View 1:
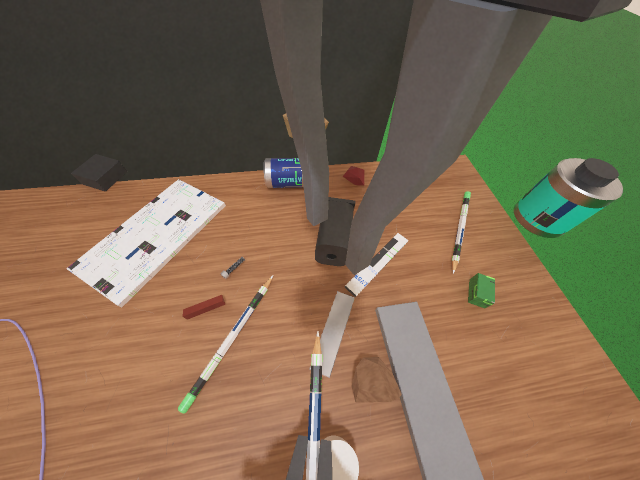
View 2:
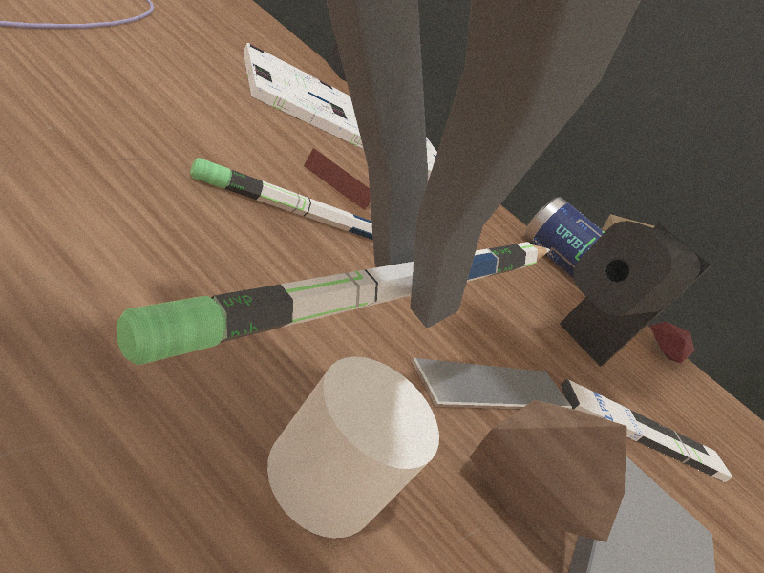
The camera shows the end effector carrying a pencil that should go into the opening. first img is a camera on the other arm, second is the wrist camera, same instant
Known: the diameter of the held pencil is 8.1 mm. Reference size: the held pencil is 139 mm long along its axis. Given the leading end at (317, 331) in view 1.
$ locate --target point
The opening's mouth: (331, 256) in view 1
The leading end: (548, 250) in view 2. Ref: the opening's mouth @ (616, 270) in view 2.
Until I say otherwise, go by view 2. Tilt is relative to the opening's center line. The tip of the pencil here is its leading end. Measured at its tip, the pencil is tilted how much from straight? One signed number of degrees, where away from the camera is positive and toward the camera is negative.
+2°
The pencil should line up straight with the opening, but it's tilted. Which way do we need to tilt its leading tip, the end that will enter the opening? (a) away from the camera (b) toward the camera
b
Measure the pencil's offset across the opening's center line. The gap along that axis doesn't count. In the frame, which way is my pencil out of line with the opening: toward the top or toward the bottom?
top
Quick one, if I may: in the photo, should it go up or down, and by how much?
Down, 4.9 mm
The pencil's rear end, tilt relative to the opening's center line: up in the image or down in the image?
Down
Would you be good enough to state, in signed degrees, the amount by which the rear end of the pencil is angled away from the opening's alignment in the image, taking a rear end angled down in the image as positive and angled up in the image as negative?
+8°
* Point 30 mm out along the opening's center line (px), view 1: (327, 286)
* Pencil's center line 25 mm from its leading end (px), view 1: (316, 367)
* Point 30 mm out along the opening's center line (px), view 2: (590, 268)
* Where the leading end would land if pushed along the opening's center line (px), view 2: (619, 259)
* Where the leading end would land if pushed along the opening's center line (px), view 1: (328, 254)
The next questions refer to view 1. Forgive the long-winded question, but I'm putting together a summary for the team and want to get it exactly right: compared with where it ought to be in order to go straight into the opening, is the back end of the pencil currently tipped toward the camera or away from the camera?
Away
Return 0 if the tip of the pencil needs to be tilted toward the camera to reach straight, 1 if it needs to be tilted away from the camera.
1
